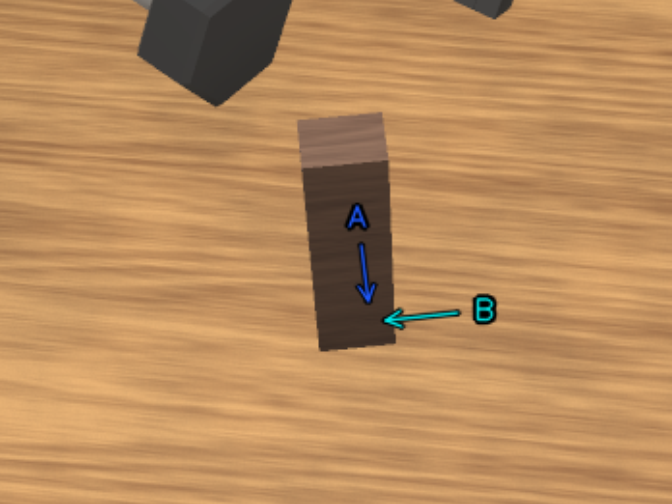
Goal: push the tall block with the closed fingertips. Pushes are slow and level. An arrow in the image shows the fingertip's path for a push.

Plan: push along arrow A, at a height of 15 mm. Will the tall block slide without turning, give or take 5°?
No.
